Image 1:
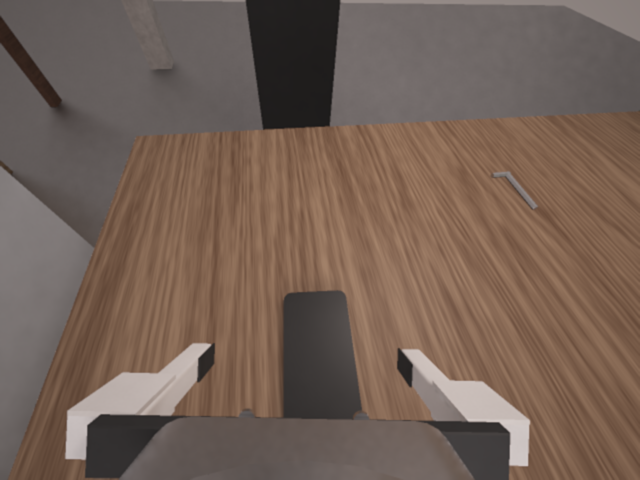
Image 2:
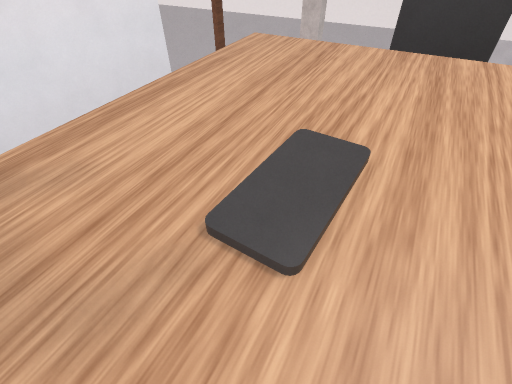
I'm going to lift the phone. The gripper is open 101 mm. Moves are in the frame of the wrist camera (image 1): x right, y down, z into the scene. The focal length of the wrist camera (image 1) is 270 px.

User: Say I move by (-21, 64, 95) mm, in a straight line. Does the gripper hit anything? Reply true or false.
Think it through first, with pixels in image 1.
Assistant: Path of the gripper's tip: (307, 355) to (289, 380)
Height above the table: 134 mm to 18 mm
Nothing is in the way.
Answer: false
